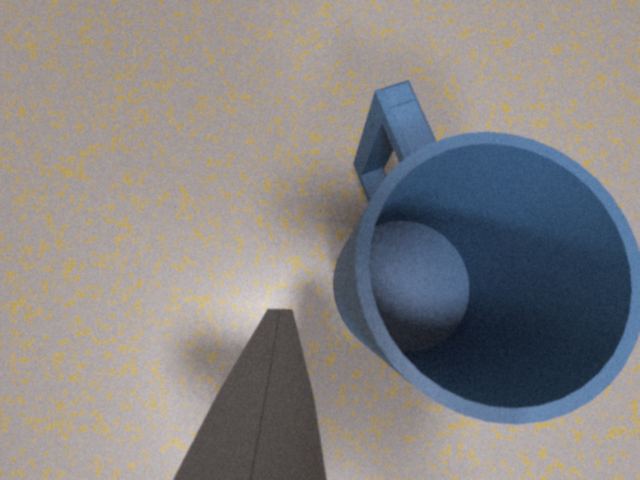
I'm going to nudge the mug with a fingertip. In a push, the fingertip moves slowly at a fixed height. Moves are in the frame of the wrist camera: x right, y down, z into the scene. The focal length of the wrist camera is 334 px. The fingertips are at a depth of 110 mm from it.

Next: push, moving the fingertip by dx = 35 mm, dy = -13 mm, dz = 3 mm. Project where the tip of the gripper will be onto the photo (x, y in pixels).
(385, 286)

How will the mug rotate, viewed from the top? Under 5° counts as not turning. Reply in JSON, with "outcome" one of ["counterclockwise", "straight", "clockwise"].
{"outcome": "straight"}
